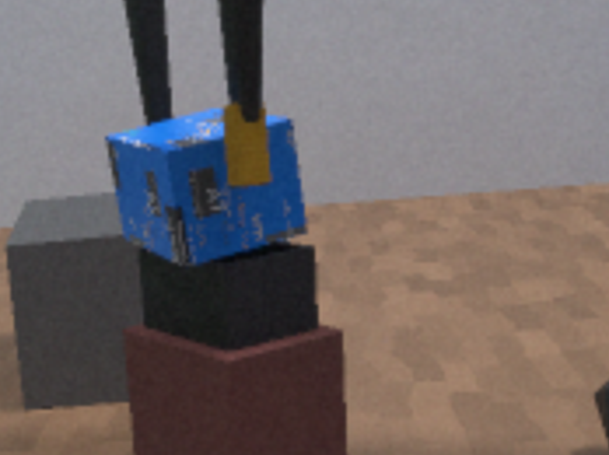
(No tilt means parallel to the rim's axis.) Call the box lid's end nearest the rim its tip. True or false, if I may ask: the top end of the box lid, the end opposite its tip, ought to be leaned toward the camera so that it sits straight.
False

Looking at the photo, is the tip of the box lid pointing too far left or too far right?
It's pointing too far right.

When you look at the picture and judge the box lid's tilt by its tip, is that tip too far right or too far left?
The tip is too far right.

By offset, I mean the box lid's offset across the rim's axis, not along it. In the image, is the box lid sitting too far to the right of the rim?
No

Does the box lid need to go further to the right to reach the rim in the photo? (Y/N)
Y
